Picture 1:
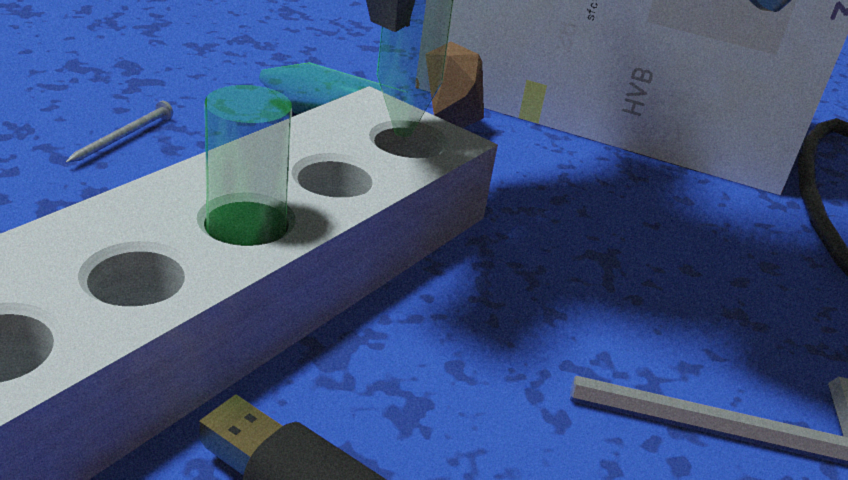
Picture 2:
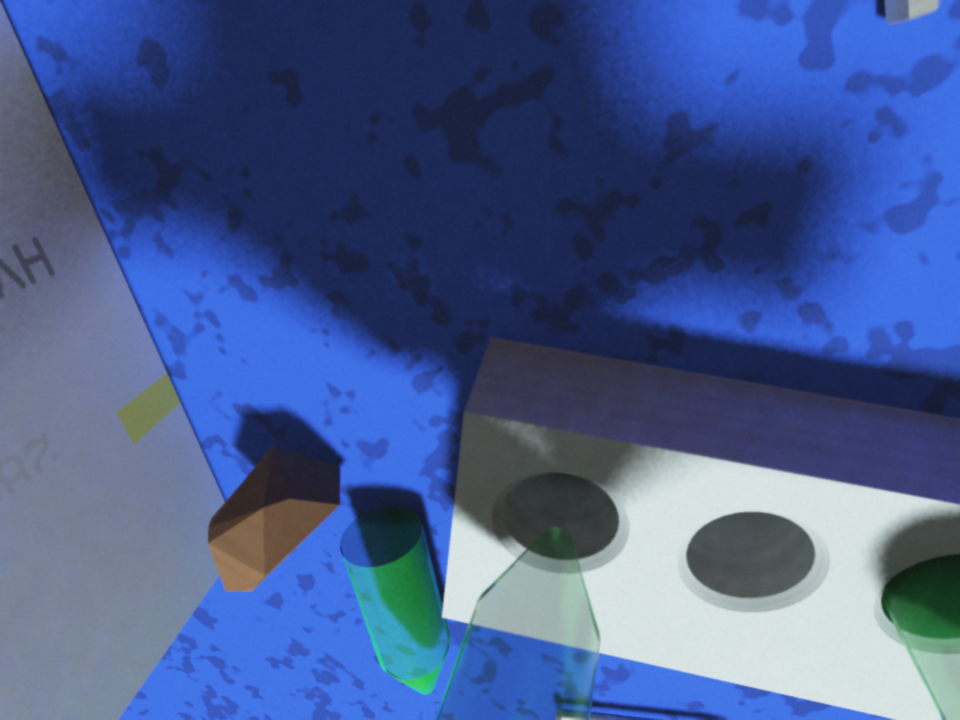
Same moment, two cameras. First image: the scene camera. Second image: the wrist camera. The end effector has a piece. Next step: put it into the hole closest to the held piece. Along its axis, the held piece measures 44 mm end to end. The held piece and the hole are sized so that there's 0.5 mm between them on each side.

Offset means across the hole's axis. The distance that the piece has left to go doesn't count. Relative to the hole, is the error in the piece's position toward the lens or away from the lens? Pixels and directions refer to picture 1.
Away from the lens

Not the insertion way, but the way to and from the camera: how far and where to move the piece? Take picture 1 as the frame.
0.9 mm closer to the camera

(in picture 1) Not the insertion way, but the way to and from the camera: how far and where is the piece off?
0.9 mm too far from the camera

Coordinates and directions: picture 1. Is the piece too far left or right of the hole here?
left

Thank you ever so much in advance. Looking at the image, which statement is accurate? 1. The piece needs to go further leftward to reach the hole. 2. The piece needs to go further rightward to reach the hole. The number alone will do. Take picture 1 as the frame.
2

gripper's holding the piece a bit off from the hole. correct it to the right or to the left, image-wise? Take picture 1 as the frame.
to the right

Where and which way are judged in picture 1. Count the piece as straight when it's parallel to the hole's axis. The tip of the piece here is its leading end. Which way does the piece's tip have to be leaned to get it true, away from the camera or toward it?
Away
